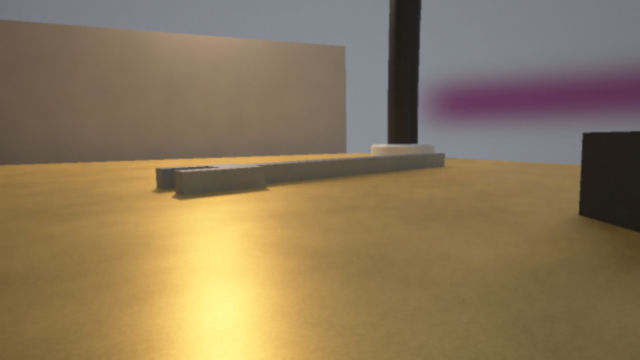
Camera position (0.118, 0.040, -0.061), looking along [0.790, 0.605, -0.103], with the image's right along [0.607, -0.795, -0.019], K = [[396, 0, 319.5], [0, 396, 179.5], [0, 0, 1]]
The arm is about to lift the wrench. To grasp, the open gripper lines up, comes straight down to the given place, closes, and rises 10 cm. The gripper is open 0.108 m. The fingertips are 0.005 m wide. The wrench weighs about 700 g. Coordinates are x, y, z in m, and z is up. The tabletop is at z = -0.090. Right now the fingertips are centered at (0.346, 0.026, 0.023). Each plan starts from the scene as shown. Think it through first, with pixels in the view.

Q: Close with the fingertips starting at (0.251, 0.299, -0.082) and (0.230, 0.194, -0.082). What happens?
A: Open fingertips: (133, 175) and (205, 188)
Their height above the table: 0.008 m
Way in: clear.
Between the pads: nothing. They close 0.003 m to the side of it.
Answer: The fingers miss it, and close on air.

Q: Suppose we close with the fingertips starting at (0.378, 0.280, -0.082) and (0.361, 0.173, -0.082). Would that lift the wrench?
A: Open fingertips: (284, 164) and (381, 169)
Their height above the table: 0.008 m
Way in: clear.
The fingers overlap it by 0.005 m from their tips.
Width at the pads: 0.022 m
Once gripped, the pads press on it about 5° from head-on.
Weight: about 700 g
Center of mass: (326, 168), 0.003 m horizontally from the middle of where it's gripped
The pads can hold that.
Answer: Yes

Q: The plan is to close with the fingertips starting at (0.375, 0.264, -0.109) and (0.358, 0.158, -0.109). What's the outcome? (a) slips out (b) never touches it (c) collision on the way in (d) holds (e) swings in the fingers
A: Open fingertips: (295, 195) and (399, 209)
Their height above the table: -0.019 m
Way in: a finger hits the table at (292, 174).
Answer: c

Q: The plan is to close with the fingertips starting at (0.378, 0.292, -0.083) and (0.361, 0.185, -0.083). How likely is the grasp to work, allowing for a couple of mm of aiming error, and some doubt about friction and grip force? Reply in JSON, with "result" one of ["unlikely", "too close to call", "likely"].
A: Open fingertips: (274, 164) and (365, 169)
Their height above the table: 0.007 m
Way in: clear.
The fingers overlap it by 0.006 m from their tips.
Width at the pads: 0.022 m
Once gripped, the pads press on it head-on.
Weight: about 700 g
Center of mass: (326, 168), 0.001 m horizontally from the middle of where it's gripped
The pads can hold that.
Answer: {"result": "likely"}

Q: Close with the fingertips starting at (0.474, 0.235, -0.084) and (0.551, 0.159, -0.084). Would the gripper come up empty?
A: Open fingertips: (380, 161) and (480, 158)
Their height above the table: 0.006 m
Way in: clear.
The fingers overlap it by 0.007 m from their tips.
They only catch its edge, so the first finger pushes it aside.
Answer: Yes
